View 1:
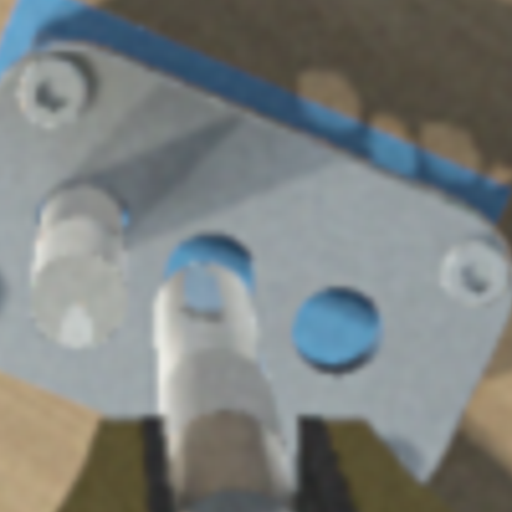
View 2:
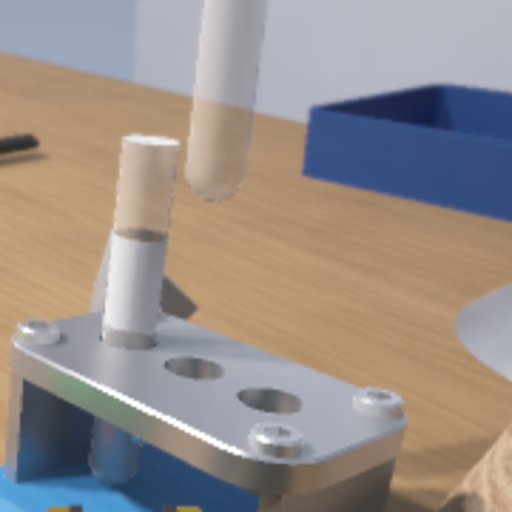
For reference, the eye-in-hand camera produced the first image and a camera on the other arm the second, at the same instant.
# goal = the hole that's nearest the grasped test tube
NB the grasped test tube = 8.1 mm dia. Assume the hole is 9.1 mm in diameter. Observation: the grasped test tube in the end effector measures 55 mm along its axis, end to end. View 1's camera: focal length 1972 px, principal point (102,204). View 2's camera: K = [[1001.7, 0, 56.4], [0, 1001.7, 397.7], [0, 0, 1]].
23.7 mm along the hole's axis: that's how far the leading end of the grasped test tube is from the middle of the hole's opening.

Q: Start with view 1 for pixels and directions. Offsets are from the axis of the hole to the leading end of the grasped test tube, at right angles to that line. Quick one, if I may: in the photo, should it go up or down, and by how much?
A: Down, 3.9 mm
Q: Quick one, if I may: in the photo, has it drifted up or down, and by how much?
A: Up, 3.9 mm
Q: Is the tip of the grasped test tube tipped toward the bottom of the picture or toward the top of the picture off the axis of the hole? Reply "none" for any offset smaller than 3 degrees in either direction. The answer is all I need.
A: none
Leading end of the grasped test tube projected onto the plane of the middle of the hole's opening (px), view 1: (190,238)
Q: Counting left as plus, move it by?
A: -2.1 mm
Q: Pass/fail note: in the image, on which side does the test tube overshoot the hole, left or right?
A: Left
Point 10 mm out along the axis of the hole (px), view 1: (216,302)
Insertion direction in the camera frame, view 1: [0.00, -0.20, 0.98]
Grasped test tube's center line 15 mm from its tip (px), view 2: (225,90)
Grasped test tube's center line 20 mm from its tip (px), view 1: (211,369)
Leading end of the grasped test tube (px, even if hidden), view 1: (201,298)
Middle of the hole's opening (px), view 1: (211,277)
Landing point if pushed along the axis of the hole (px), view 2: (189,357)
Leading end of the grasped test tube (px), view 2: (211,200)
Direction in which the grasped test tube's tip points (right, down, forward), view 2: [-0.06, 0.92, 0.40]
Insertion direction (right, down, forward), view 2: [-0.08, 0.92, 0.38]
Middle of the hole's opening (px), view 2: (195,368)
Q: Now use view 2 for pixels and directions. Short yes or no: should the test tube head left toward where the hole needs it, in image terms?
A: No
